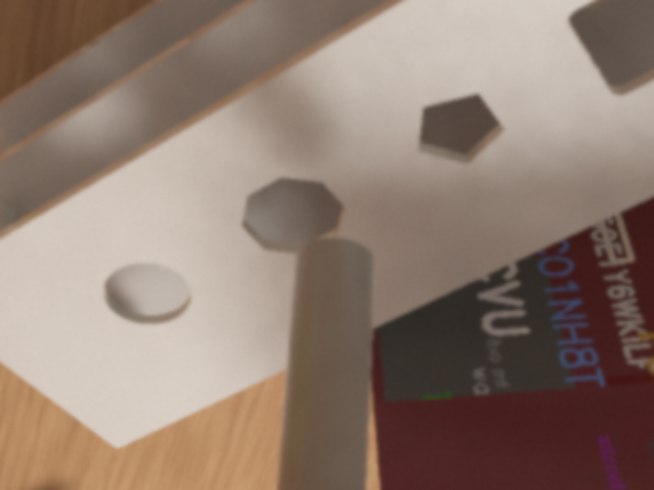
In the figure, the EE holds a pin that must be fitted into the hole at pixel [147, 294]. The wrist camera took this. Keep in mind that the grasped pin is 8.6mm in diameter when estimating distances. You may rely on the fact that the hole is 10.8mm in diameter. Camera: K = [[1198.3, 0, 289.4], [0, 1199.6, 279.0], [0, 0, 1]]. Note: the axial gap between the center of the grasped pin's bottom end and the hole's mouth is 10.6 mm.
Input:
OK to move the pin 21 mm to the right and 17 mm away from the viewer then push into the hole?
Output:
No. That move goes the wrong way. Swing the pin's tail end 4.3° to the right and 10.9° toward the viewer, pivoting on its tip. Move the pin 21 mm to the left and 17 mm away from the viewer. Then guide it straight in.
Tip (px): [335, 261]
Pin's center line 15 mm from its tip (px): [327, 383]
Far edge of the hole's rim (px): [148, 324]
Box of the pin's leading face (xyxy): [295, 237, 374, 283]
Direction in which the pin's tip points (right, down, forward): [0.07, -0.82, 0.56]
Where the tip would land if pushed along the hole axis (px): [331, 196]
